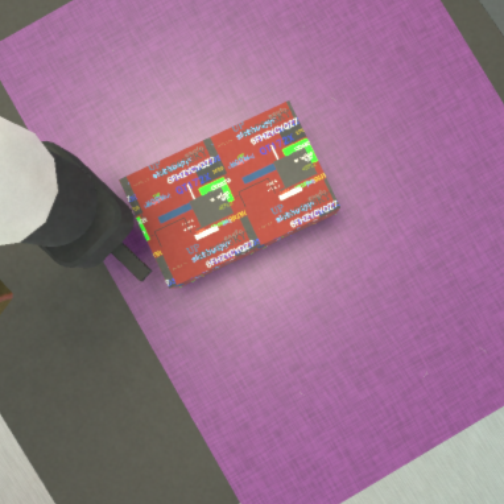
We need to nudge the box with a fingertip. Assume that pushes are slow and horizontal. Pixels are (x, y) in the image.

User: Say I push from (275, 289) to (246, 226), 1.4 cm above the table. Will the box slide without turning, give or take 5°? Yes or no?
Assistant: Yes
